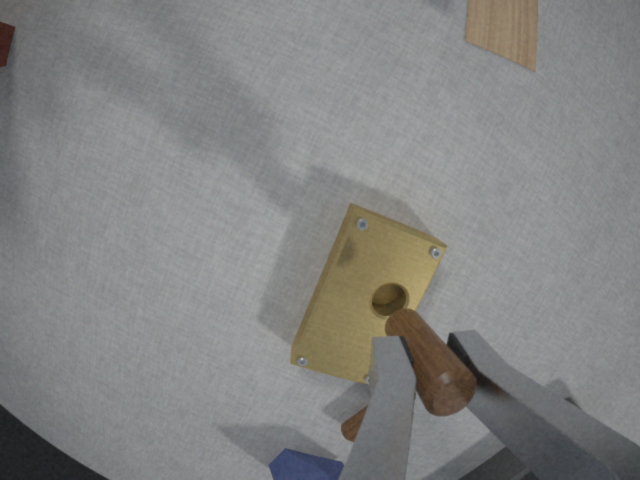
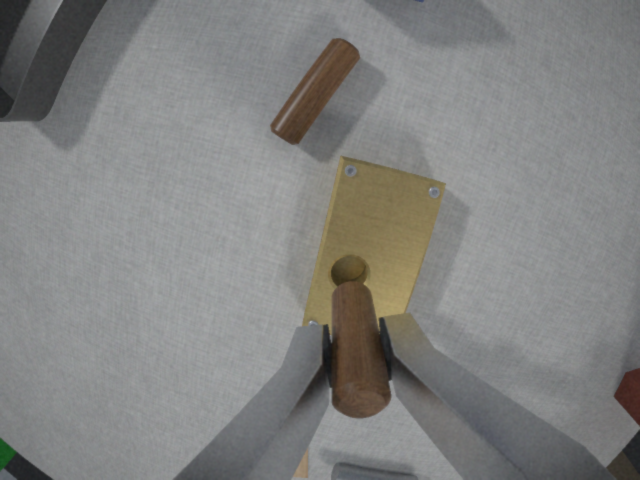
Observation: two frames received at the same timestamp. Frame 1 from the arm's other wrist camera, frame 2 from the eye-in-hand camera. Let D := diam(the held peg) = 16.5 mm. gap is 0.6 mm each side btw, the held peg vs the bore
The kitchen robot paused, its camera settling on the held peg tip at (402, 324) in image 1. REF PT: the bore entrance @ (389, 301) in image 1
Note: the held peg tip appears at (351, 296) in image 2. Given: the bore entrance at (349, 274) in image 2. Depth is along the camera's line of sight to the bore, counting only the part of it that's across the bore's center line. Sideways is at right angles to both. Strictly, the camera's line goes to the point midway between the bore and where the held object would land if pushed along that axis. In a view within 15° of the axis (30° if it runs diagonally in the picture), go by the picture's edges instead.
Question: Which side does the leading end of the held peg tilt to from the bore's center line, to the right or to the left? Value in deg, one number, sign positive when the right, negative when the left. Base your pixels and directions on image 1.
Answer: -3
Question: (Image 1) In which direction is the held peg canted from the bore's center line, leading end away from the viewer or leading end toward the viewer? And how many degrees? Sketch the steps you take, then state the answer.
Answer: Leading end at (402, 324)
50 mm back along its center line: (446, 387)
If it were straight, that would be at (442, 403)
The difference has a component of 11.3 px toward the viewer
At about 2.11 px/mm, that's 11.3 / 2.11 = 5.4 mm
Its tail end leans asin(5.4 / 50) = 6° that way, so its leading end points away from the viewer
Answer: Away, 6°
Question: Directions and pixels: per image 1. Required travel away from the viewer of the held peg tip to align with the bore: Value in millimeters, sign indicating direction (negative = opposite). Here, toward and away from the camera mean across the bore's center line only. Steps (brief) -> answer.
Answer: Image 1: leading end at (402, 324), bore at (389, 301)
Image 2: leading end at (351, 296), bore at (349, 274)
Let g be the gap along the axis, d the offset away from image 1's camera, and s the offset to the right in image 1
s ≈ 0.1 mm
In image 1 it looks 11.4 mm out along the axis: 0.49 g + 0.87 d = 11.4
In image 2 it looks 8.9 mm out along the axis: 0.37 g - 0.8 d + 0.48 s = 8.9
Solving: g = 23.6 mm, d = -0.2 mm
Answer: 0.2
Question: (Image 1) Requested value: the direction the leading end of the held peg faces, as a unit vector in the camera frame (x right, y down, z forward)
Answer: [-0.03, -0.13, 0.99]
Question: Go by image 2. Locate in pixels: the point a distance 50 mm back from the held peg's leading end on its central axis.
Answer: (360, 390)
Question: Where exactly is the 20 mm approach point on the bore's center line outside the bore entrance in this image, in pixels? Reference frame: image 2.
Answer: (351, 292)
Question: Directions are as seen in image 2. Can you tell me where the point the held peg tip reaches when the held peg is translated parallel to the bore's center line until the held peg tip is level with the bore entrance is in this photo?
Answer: (349, 274)
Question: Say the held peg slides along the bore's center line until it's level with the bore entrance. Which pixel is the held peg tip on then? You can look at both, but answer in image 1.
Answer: (389, 301)
